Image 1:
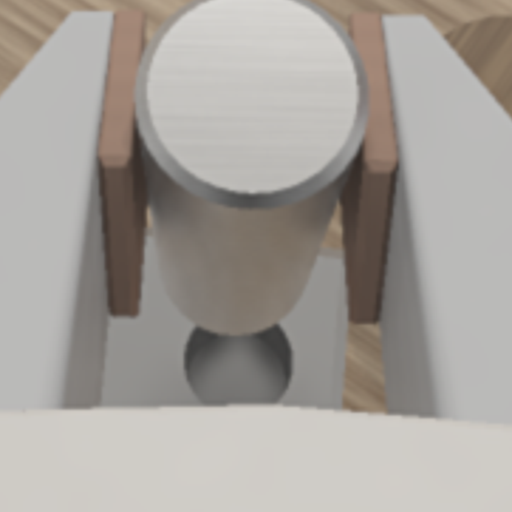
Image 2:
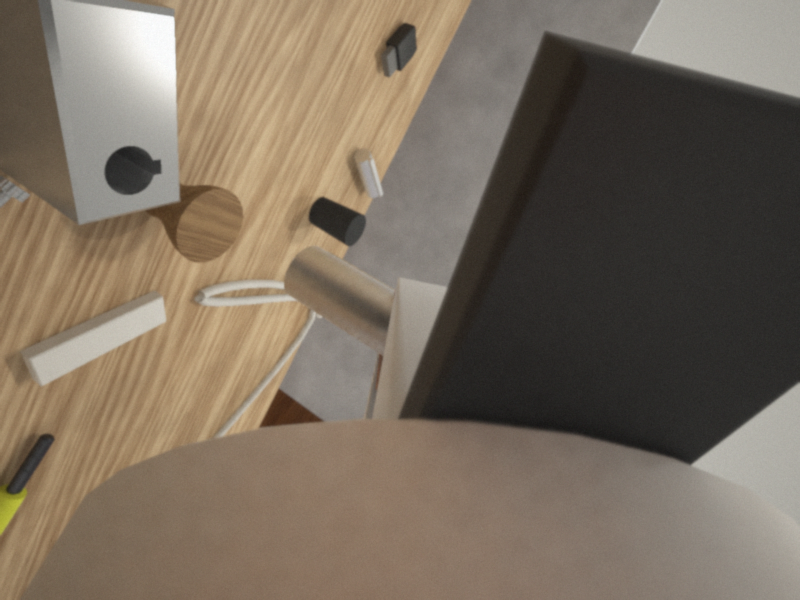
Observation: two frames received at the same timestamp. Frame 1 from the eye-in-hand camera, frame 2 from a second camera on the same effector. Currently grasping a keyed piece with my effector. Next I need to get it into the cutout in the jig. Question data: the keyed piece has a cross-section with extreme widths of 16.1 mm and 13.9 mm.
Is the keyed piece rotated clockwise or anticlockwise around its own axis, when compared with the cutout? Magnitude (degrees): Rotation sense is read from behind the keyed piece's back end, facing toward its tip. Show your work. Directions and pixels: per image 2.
Across its tip, its midline runs from (299, 288) to (303, 249)
Matched to the cutout, that would run from (298, 289) to (305, 248)
So it's rolled about 5° anticlockwise
=> anticlockwise, 5 deg
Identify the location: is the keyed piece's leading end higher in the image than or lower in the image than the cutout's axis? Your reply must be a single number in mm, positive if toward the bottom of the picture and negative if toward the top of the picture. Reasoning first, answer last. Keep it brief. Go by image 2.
Tip at (301, 269), cutout at (130, 171)
Gap along the axis ≈ 65.8 mm
Pushed straight in, it lands at (130, 166)
Its miss has a component of 3.2 px toward the top of the picture
Scale that way ≈ 3.41 px/mm
Offset = 3.2 / 3.41 = 0.9 mm
=> -0.9
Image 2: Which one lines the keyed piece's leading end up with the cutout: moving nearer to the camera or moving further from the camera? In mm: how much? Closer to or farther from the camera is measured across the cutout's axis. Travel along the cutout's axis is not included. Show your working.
Tip at (301, 269), cutout at (130, 171)
Gap along the axis ≈ 65.8 mm
Pushed straight in, it lands at (130, 166)
Its miss has a component of 2.9 px nearer to the camera
Scale that way ≈ 3.28 px/mm
Offset = 2.9 / 3.28 = 0.9 mm
=> further, 0.9 mm
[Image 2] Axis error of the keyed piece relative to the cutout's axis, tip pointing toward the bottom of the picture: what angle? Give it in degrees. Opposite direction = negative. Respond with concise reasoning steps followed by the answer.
Tip at (301, 269)
20 mm back along its center line: (367, 310)
If it were straight, that would be at (367, 309)
The difference has a component of 0.9 px toward the bottom of the picture
At about 4.34 px/mm, that's 0.9 / 4.34 = 0.2 mm
Its back end leans asin(0.2 / 20) = 1° that way, so its tip points toward the top of the picture
=> -1
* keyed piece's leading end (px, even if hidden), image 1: (233, 258)
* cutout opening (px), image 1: (238, 360)
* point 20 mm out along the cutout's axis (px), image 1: (240, 337)
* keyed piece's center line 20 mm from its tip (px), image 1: (239, 205)
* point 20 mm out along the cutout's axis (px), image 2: (176, 198)
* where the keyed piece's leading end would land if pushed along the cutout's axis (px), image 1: (228, 360)
